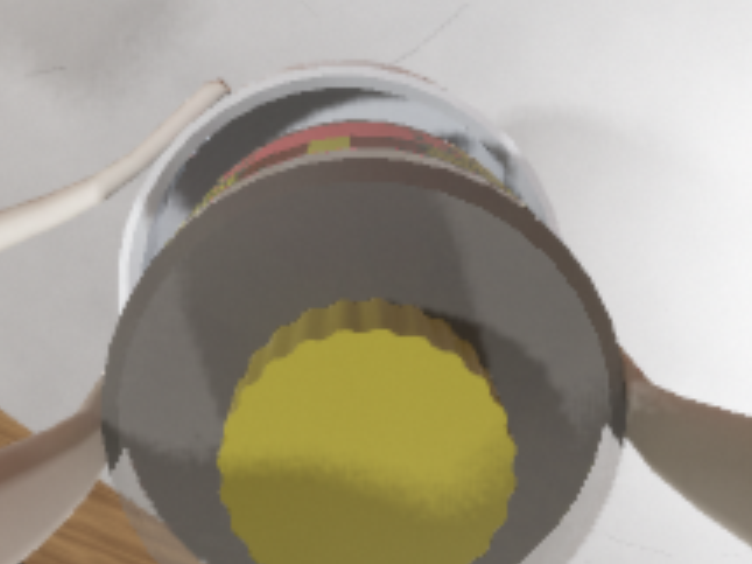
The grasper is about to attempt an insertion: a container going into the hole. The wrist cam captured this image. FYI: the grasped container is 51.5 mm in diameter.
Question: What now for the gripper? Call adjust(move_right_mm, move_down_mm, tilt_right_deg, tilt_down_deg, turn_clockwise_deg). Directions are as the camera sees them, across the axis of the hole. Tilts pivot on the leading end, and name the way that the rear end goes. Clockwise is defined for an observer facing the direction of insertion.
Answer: adjust(-2.3, 0.0, 0, 0, 0)
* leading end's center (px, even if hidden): (358, 304)
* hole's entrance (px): (342, 294)
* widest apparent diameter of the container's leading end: 340 px
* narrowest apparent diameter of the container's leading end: 330 px
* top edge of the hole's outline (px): (343, 88)
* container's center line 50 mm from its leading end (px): (364, 413)
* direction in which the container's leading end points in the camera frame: [0.03, -0.12, 0.99]

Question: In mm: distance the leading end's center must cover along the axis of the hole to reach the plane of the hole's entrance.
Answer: Unclear from nearly end-on: about 0 to 17 mm. A look from the side would help.
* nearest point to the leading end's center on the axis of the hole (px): (342, 304)
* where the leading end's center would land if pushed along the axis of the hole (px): (358, 294)
